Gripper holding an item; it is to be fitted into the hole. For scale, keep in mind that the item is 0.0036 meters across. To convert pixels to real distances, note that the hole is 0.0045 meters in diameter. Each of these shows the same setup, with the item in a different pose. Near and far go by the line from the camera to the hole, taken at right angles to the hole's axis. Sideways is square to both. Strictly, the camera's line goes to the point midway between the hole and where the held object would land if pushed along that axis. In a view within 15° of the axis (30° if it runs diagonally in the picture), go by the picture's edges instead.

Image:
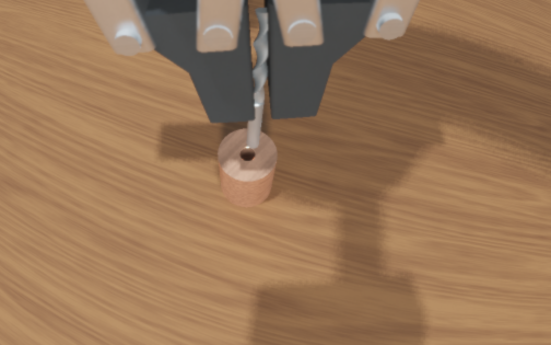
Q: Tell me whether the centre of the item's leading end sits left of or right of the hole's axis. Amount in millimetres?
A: Right, 1 mm
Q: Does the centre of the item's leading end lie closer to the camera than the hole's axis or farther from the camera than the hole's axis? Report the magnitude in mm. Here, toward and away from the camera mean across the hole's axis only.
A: Farther, 2 mm
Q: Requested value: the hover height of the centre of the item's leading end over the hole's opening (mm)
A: 3 mm

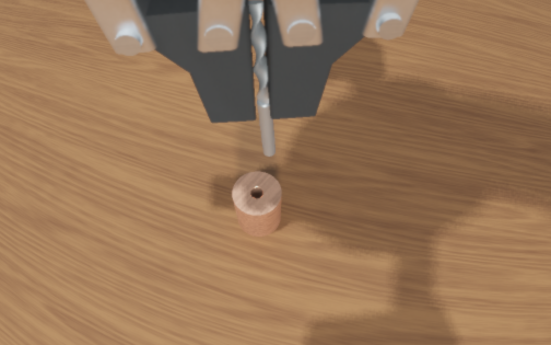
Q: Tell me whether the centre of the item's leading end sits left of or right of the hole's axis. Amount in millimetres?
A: Right, 5 mm
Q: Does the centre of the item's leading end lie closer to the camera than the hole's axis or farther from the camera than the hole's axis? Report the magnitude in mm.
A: Closer, 1 mm
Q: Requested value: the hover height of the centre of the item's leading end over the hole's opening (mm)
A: 29 mm

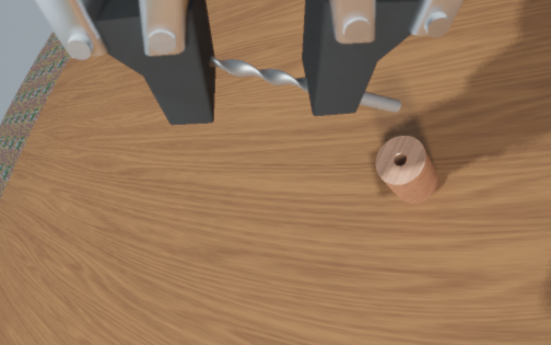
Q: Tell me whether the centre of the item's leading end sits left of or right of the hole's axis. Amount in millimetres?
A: Right, 8 mm
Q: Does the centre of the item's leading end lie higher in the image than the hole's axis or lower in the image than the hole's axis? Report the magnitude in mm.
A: Higher, 1 mm
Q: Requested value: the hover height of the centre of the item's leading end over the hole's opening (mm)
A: 29 mm

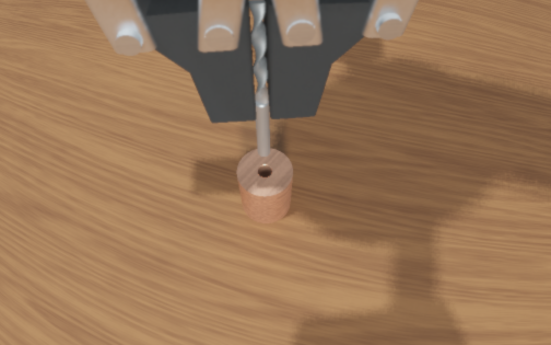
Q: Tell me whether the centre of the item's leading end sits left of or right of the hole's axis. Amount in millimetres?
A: 0 mm
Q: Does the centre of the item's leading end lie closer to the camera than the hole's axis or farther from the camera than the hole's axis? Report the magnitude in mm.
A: 0 mm
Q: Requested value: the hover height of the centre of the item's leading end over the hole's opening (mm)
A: 11 mm

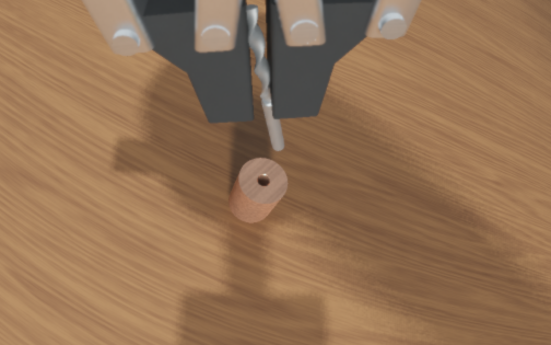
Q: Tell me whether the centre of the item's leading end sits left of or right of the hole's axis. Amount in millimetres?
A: Left, 1 mm
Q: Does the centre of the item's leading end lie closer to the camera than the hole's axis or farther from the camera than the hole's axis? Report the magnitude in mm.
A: Closer, 1 mm
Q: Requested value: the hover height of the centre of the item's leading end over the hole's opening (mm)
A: 25 mm

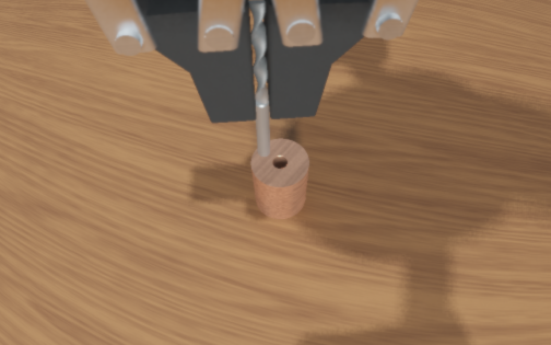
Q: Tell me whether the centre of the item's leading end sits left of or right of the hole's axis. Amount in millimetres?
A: Left, 5 mm
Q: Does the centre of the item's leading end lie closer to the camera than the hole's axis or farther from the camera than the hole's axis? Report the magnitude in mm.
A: 0 mm
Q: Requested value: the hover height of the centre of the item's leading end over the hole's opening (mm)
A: 6 mm

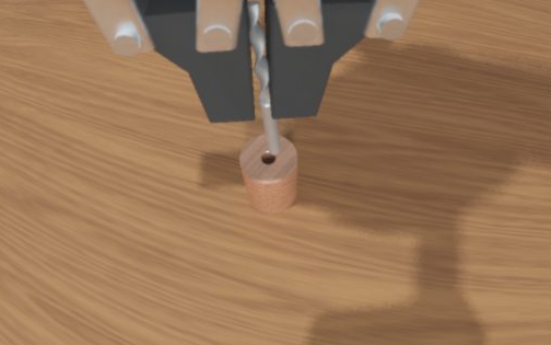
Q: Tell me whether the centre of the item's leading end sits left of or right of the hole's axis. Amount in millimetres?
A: Right, 2 mm
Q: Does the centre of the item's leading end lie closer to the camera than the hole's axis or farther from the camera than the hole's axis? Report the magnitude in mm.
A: Closer, 1 mm
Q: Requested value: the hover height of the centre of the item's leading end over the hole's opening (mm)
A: 6 mm

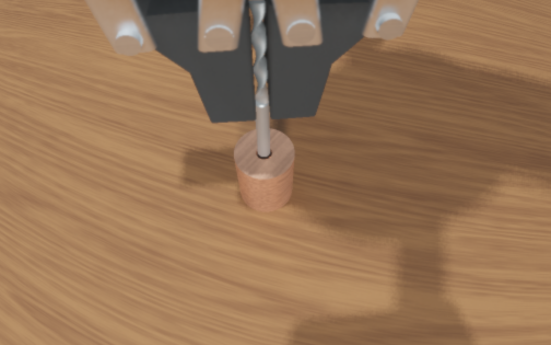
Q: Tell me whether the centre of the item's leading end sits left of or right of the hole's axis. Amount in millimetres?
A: 0 mm
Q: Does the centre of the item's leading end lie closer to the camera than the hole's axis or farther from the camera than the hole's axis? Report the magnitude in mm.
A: 0 mm
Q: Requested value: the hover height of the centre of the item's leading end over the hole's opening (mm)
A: 0 mm
